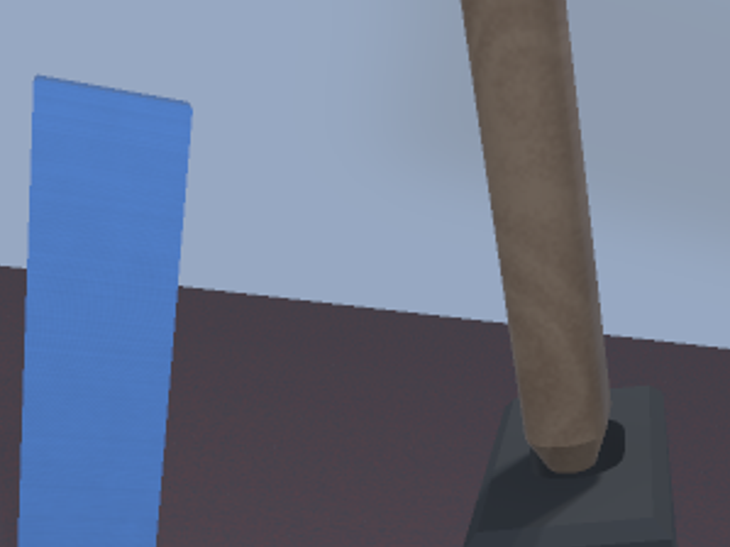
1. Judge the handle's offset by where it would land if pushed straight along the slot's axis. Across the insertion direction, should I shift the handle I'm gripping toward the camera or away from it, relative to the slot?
I should shift it away from the camera.
